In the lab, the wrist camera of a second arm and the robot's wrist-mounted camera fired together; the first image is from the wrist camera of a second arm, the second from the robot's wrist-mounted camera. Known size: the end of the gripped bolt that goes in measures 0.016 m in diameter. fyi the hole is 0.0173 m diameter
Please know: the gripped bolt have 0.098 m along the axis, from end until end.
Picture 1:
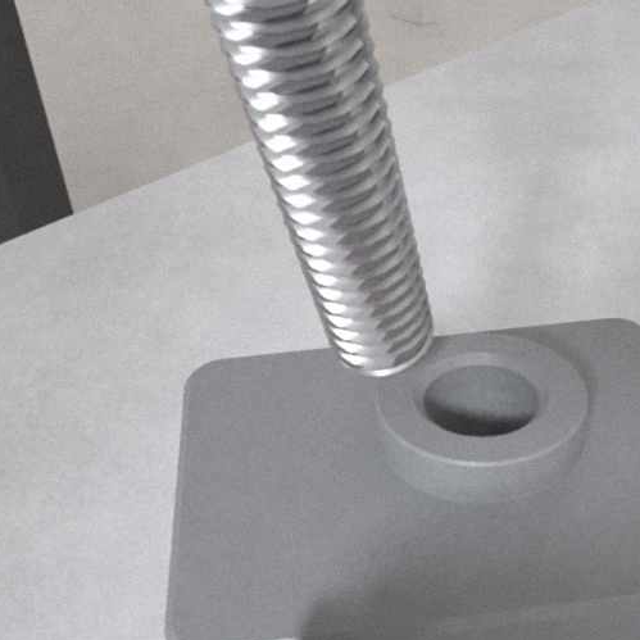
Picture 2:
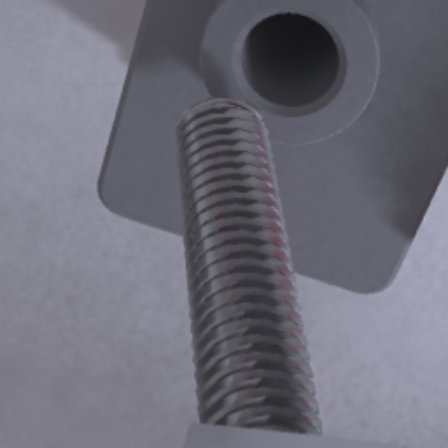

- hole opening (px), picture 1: (481, 392)
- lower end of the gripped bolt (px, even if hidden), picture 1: (383, 337)
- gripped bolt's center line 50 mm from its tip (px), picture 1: (301, 55)
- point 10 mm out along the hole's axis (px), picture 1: (481, 337)
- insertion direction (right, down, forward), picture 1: [0.03, 0.78, 0.62]
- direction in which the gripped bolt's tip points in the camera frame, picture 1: [0.15, 0.56, 0.81]
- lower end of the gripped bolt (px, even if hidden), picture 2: (220, 131)
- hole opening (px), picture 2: (289, 63)
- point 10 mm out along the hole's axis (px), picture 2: (284, 85)
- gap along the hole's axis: 6.5 mm
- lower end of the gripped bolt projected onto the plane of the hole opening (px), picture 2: (225, 116)
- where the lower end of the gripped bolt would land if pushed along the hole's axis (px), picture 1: (385, 371)
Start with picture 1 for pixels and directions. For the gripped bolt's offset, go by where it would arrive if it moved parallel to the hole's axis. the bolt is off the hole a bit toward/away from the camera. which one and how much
away, 5.8 mm
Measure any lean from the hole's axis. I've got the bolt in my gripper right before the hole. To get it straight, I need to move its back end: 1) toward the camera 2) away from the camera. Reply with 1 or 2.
2
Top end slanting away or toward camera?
toward
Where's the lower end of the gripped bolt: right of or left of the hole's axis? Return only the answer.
left
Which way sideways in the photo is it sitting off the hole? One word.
left
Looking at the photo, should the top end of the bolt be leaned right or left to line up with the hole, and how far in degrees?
Right, 7°
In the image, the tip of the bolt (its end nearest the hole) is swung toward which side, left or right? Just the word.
right
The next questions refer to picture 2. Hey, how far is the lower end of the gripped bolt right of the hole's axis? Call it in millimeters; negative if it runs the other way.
-8.2
